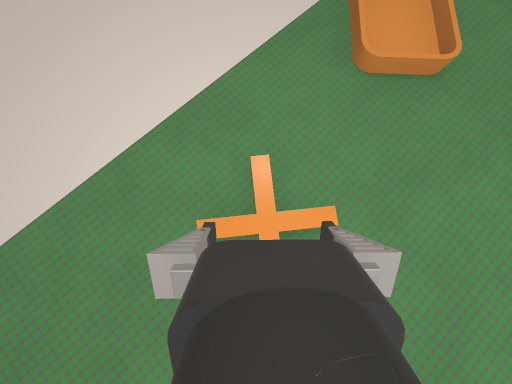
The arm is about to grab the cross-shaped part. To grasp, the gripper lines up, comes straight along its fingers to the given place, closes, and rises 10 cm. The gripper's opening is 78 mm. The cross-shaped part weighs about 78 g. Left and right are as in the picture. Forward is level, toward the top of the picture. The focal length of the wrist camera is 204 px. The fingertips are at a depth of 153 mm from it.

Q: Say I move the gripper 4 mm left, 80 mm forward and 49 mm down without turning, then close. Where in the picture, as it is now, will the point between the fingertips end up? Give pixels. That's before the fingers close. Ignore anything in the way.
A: [260, 155]

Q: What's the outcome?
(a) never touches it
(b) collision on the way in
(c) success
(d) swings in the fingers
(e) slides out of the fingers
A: c
